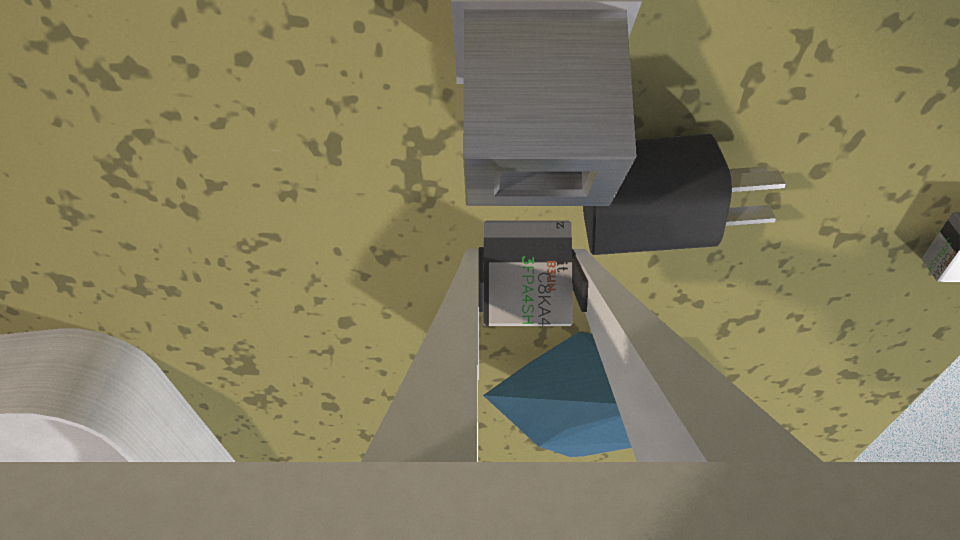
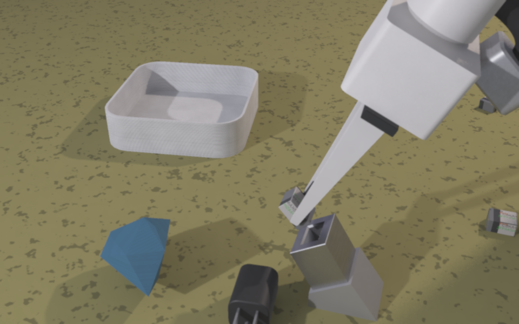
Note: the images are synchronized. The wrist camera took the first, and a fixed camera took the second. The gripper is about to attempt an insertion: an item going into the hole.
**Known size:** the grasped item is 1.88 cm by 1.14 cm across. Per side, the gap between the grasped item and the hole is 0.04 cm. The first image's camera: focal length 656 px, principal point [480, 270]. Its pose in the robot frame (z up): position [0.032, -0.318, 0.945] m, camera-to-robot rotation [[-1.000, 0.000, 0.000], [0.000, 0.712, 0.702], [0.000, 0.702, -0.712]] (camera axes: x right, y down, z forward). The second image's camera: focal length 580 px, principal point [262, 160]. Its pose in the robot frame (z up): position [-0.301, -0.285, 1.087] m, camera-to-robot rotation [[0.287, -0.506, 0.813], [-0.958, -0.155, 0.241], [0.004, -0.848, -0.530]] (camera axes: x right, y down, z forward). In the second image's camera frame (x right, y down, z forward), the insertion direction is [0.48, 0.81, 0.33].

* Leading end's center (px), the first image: [525, 224]
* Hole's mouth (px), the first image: [543, 184]
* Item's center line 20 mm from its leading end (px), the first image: [526, 314]
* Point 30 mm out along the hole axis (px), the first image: [546, 315]
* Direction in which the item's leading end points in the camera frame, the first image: [0.00, -1.00, 0.09]
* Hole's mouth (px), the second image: [312, 232]
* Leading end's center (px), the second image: [307, 219]
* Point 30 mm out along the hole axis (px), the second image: [293, 199]
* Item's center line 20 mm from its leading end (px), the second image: [290, 199]
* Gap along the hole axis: 9.2 mm
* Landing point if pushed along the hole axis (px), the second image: [313, 229]
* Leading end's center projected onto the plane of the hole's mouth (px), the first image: [525, 185]

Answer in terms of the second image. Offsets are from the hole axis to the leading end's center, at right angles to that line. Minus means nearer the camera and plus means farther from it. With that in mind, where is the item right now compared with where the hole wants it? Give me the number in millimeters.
+3.9 mm

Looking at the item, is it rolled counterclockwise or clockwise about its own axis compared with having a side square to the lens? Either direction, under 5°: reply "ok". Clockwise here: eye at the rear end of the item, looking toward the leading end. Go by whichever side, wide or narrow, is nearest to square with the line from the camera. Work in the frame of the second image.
Clockwise

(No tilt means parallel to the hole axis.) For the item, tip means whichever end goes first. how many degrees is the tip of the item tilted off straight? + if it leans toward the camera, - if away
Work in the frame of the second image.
+5°

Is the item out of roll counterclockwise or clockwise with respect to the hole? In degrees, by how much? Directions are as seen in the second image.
0°

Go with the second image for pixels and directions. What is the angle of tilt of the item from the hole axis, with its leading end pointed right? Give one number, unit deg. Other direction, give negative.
8

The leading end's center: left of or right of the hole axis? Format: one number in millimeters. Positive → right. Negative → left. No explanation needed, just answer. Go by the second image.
1.3

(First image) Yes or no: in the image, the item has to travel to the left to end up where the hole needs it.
No

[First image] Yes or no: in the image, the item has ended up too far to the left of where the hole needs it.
Yes
